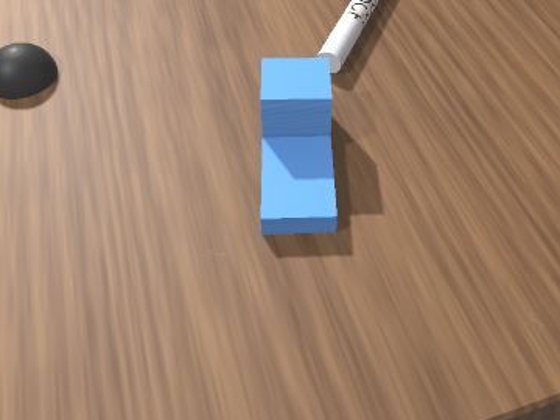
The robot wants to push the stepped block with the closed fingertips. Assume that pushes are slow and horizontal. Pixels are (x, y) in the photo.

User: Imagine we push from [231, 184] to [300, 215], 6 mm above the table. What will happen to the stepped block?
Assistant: It slides, and turns counterclockwise by about 25° (seen from above).
